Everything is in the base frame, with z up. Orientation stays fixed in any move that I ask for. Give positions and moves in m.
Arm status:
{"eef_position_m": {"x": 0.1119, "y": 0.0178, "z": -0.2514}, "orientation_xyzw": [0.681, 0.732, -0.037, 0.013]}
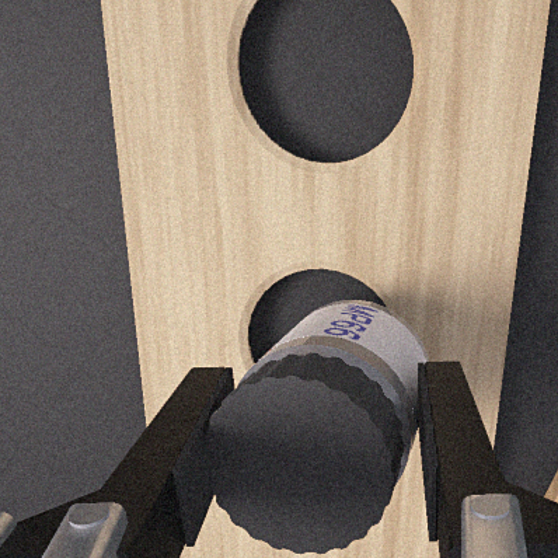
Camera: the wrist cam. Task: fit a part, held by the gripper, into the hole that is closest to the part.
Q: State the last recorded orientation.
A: [0.681, 0.732, -0.037, 0.013]

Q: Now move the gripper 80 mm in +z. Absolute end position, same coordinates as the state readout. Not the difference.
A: {"x": 0.1119, "y": 0.0178, "z": -0.1714}
